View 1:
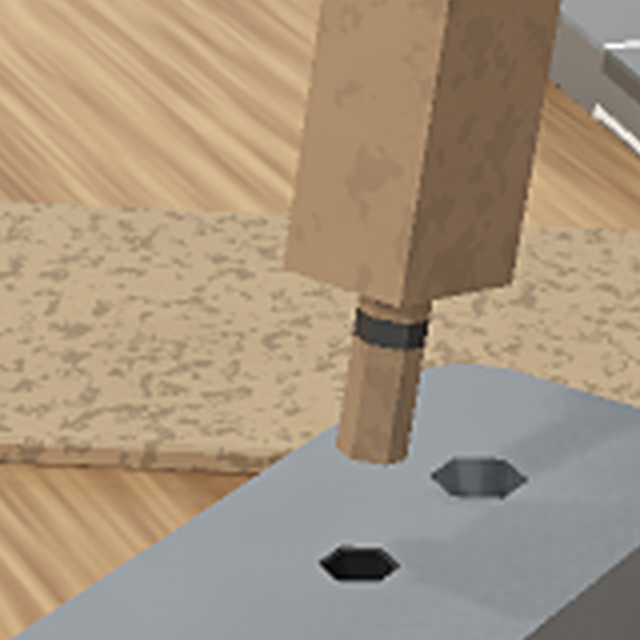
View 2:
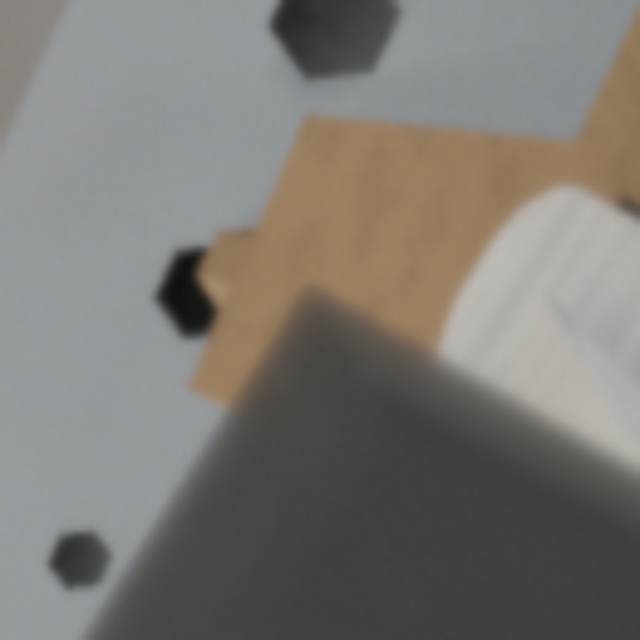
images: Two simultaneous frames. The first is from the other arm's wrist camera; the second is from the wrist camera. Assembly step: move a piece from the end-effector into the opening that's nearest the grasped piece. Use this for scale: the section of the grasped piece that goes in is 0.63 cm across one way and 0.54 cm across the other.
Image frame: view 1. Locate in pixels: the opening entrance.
[359, 564]

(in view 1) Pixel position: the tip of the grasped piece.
[370, 454]

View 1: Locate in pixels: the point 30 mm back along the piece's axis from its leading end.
[426, 109]

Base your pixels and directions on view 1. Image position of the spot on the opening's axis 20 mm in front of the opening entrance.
[364, 353]

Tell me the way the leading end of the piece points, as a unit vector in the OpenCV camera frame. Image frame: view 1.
[-0.16, 0.90, 0.41]

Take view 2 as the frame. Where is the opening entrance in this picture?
[206, 291]

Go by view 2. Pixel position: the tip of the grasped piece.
[242, 270]

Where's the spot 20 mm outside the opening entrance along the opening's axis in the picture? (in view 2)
[284, 390]

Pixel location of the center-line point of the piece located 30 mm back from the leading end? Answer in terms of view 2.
[434, 318]

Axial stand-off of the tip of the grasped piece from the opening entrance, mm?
9 mm

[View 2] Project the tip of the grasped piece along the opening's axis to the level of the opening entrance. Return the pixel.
[210, 232]

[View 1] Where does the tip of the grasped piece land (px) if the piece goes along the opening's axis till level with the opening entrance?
[368, 543]

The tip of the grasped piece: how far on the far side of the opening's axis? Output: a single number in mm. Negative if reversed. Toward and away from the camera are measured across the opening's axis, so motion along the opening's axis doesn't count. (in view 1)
4

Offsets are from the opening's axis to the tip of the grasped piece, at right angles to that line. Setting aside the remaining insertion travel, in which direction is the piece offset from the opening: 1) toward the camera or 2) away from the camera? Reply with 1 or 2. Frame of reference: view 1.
2

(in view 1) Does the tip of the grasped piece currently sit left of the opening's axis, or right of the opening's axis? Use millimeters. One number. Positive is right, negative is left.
1

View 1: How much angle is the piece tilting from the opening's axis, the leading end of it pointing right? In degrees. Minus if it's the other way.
-7

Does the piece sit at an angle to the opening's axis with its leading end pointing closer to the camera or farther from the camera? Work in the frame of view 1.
Closer

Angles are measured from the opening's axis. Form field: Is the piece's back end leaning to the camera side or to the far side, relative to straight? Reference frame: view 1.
The back end leans 11° to the far side.
